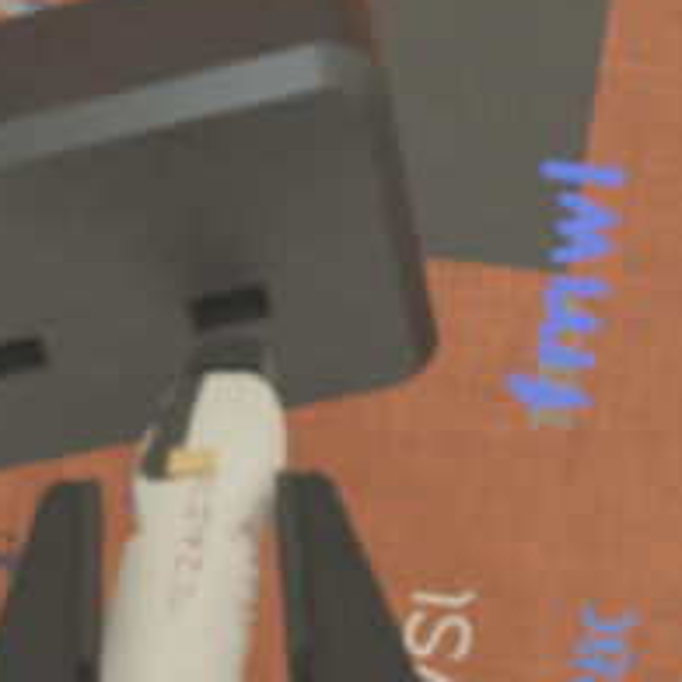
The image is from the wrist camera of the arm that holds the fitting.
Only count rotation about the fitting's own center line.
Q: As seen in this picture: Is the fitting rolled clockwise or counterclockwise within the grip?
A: counterclockwise
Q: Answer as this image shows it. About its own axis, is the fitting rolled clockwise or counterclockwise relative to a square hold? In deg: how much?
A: 11.6° counterclockwise
